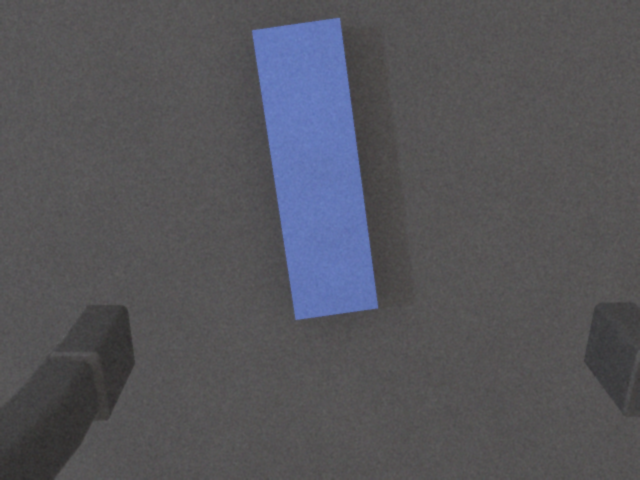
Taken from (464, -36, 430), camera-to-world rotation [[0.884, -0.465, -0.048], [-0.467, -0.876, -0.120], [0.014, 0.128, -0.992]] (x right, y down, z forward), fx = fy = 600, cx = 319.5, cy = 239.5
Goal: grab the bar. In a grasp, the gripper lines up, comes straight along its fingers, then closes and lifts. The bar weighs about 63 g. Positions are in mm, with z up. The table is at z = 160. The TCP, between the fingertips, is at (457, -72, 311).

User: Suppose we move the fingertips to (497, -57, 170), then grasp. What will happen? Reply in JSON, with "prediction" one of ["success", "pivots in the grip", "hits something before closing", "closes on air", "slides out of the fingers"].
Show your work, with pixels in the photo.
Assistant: Open fingertips: (294, 170) and (509, 170)
Their height above the table: 10 mm
Way in: a finger hits the bar at (290, 191).
Answer: {"prediction": "hits something before closing"}

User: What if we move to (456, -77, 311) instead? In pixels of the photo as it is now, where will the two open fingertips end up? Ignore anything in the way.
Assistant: (144, 358) and (598, 356)

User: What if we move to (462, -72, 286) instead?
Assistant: (183, 294) and (562, 293)

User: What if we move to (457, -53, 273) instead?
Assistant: (139, 232) and (492, 231)

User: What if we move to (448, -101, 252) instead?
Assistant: (212, 376) and (513, 374)

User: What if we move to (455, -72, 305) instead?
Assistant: (133, 331) and (566, 329)
